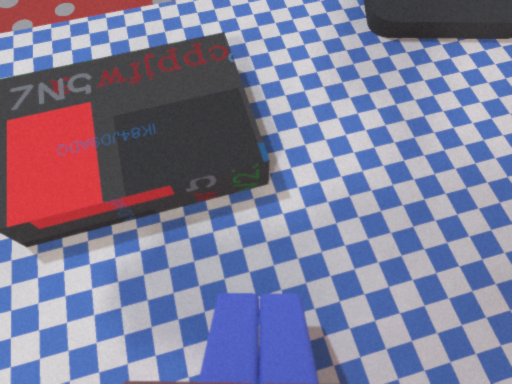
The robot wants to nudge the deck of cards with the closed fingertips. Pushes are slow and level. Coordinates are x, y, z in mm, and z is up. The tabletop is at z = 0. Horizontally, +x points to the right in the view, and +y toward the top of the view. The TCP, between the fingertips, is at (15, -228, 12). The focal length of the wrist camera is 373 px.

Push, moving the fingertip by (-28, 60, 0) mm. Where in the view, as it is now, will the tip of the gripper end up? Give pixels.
(177, 142)

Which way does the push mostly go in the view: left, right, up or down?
up

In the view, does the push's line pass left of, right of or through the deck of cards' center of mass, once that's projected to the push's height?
Right of it

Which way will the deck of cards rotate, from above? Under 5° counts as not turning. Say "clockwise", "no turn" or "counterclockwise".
counterclockwise
